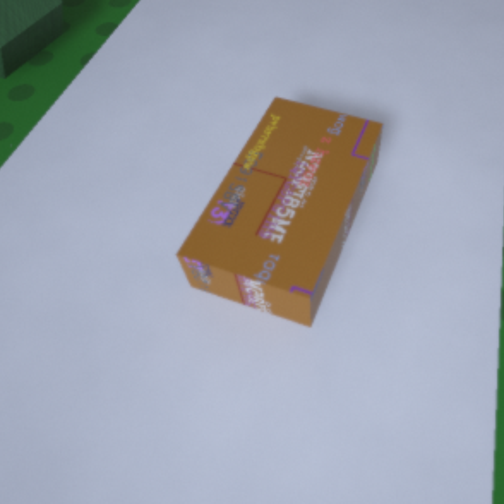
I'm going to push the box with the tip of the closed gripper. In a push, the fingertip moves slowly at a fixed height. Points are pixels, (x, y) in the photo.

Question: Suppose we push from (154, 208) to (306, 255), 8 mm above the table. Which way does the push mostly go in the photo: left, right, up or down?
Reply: right

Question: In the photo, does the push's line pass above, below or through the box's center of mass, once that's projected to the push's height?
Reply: Below it

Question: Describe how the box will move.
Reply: It slides, and turns counterclockwise by about 35° (seen from above).
